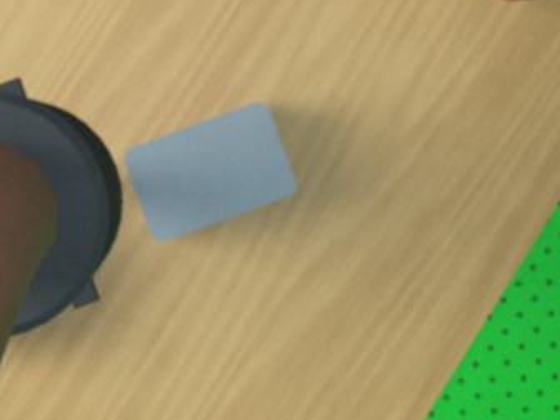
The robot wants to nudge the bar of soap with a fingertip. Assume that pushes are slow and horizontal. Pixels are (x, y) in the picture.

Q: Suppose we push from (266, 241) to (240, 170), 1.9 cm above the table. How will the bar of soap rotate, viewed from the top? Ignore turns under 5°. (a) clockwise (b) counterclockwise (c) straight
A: b
